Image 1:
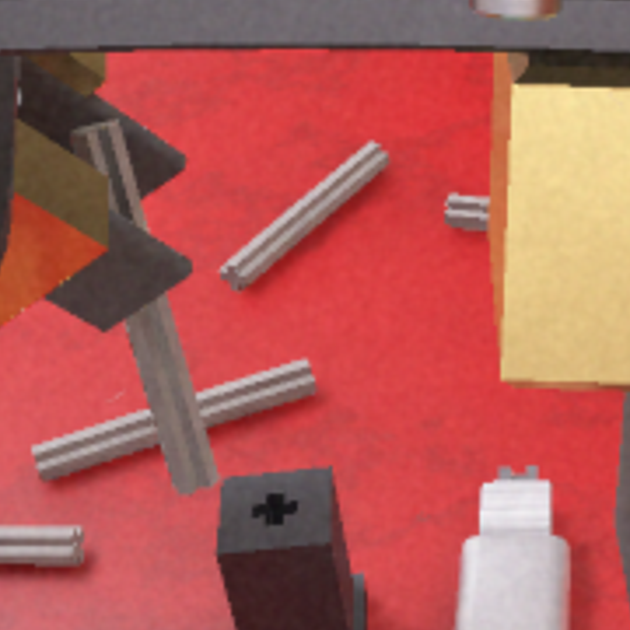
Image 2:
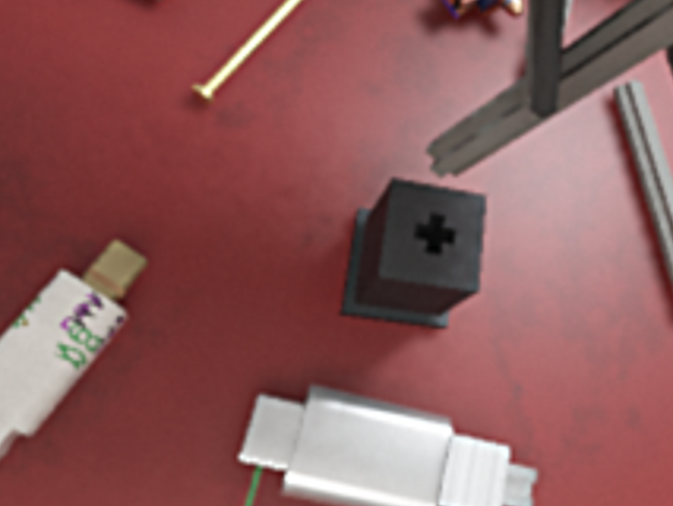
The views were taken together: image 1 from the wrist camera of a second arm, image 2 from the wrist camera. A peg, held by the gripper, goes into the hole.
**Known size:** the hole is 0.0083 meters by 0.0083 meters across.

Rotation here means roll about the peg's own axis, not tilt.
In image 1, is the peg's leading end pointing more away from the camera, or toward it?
Away
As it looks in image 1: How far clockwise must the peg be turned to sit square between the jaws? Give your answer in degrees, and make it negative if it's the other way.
-25.6
